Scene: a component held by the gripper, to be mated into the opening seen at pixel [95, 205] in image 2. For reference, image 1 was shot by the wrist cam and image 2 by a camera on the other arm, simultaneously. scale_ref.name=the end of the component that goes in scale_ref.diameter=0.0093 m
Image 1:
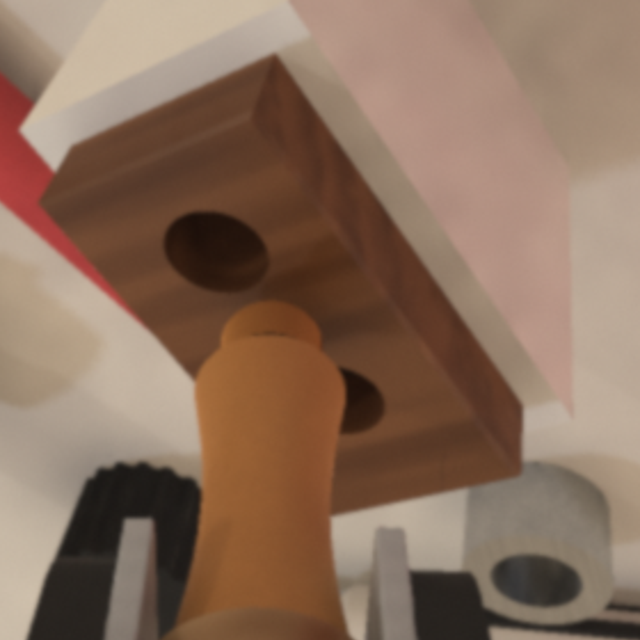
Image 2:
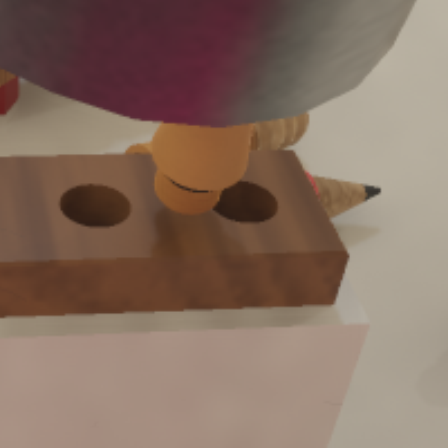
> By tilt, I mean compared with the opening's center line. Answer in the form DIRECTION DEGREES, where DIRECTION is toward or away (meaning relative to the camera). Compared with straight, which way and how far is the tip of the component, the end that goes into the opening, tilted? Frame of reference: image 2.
away 12.8
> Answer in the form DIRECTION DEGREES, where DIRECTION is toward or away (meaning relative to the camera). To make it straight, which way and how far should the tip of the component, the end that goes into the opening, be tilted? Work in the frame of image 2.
toward 12.8
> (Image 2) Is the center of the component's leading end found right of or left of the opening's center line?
right
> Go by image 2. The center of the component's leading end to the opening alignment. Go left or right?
left
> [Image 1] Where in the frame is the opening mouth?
[335, 400]
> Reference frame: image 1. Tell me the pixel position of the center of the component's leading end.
[271, 339]
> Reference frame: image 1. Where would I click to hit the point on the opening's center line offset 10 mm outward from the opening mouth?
[317, 484]
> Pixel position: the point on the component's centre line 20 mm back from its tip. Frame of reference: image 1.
[266, 504]
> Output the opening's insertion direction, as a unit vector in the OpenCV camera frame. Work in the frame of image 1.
[0.20, -0.57, 0.80]
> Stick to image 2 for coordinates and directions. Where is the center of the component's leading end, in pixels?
[186, 189]
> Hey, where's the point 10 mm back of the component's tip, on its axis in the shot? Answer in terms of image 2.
[203, 141]
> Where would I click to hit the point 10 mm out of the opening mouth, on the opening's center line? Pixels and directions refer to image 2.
[102, 146]
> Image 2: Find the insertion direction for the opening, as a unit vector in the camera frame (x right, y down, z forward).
[-0.04, 0.77, 0.64]
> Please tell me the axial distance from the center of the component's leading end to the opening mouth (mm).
3
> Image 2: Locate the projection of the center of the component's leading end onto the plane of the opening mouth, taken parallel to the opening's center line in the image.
[182, 208]
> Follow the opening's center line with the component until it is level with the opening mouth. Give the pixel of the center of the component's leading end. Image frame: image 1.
[278, 314]
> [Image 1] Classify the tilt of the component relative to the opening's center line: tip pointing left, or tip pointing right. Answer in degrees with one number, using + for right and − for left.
-9.1
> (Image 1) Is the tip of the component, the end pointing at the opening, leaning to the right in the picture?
No
